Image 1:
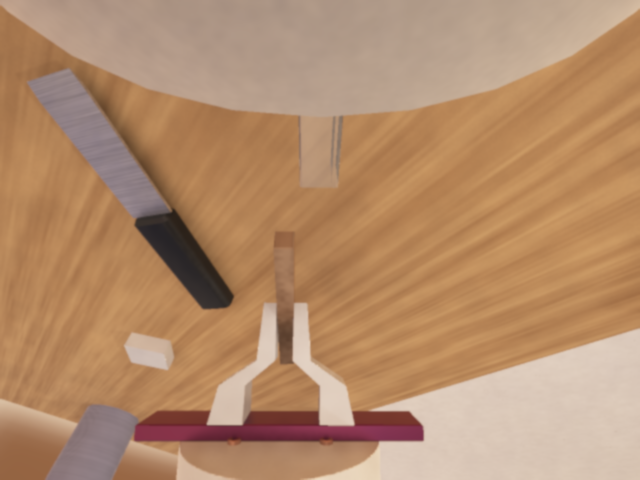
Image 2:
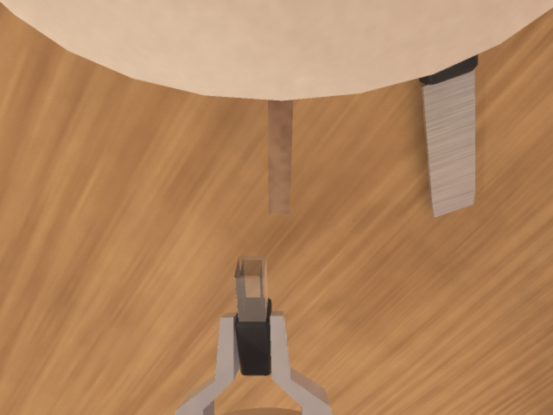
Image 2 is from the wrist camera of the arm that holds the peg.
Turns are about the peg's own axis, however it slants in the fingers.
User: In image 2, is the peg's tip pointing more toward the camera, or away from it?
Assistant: away

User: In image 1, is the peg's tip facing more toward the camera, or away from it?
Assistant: toward
